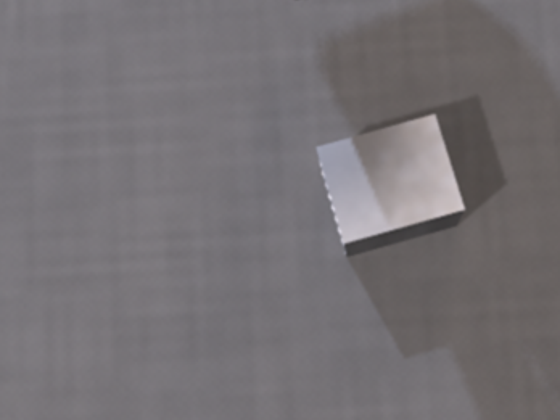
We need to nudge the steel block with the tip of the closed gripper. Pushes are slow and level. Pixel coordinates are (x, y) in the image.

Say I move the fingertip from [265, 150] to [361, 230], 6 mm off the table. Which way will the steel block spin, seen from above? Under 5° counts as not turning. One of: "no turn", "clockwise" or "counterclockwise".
counterclockwise
